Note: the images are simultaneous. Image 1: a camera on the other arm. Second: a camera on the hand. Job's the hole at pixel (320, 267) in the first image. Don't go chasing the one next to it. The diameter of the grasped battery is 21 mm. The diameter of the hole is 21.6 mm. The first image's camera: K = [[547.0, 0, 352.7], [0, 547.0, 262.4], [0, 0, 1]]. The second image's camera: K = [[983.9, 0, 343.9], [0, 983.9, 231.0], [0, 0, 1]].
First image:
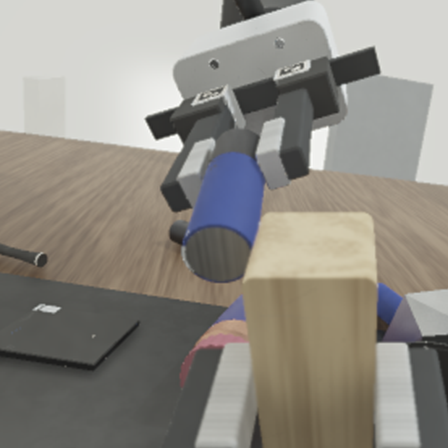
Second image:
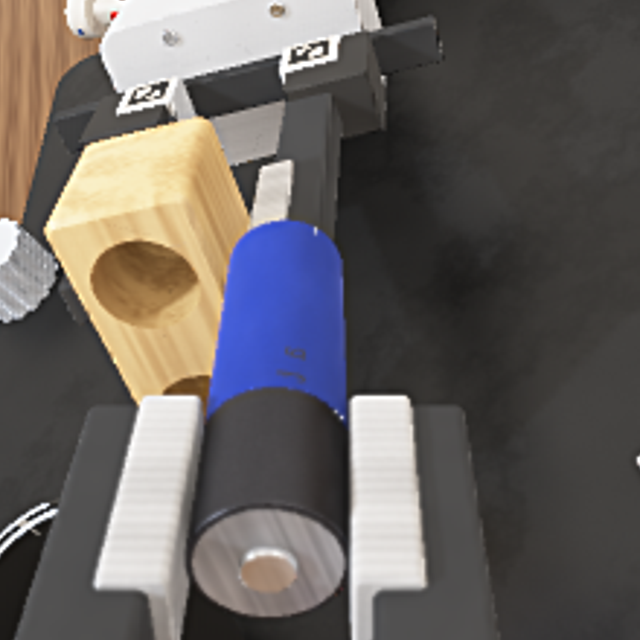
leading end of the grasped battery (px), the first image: (218, 255)
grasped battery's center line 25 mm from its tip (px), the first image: (228, 211)
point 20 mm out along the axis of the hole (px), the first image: (323, 232)
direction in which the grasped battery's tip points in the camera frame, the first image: [0.07, 0.58, -0.81]
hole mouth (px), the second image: (145, 285)
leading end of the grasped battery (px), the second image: (285, 268)
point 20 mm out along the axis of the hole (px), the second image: (123, 352)
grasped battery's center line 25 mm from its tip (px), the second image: (281, 348)
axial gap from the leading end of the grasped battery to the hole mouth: 5.4 mm
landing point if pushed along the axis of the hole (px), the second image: (288, 251)
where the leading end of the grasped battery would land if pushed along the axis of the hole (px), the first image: (214, 265)
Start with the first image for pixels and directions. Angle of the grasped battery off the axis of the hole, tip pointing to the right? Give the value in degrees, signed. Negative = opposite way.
5
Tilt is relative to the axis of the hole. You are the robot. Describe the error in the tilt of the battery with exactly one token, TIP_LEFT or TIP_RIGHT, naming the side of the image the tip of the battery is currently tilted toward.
TIP_RIGHT
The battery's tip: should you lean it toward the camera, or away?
toward
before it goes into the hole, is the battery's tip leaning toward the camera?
no
